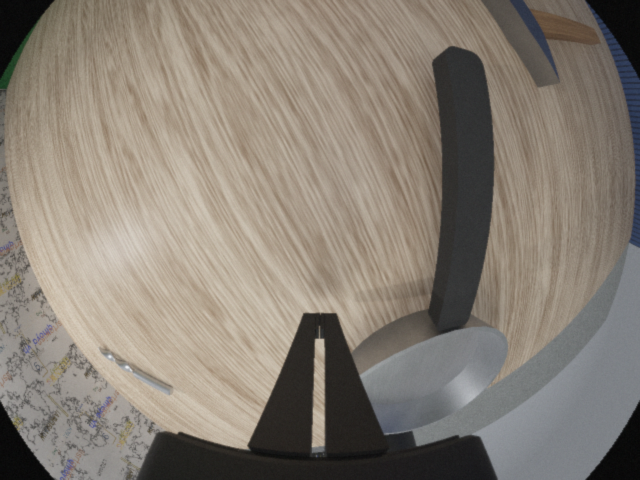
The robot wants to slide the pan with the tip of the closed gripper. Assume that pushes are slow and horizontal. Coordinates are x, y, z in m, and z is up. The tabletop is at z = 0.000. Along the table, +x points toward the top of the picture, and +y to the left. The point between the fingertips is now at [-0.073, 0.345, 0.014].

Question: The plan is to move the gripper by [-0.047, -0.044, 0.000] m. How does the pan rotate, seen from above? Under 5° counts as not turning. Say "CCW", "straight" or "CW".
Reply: CCW
